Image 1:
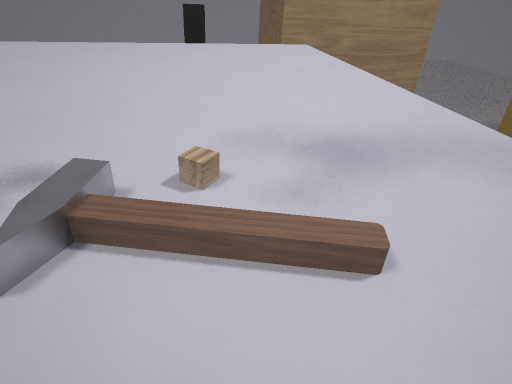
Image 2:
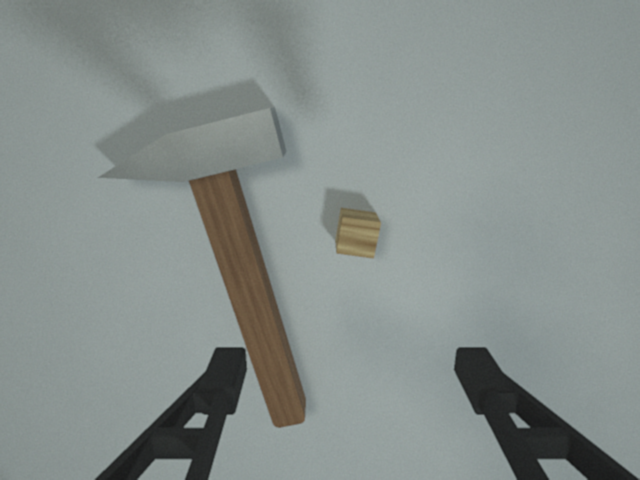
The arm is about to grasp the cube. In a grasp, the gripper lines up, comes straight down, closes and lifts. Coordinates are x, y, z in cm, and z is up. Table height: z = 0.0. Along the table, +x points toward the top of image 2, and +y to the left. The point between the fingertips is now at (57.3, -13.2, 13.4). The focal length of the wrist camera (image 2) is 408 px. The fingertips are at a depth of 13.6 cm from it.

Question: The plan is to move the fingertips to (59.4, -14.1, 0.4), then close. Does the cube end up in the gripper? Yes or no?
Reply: No

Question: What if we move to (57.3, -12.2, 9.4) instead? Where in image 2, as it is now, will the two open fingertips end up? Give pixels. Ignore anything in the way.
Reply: (239, 302) and (401, 302)
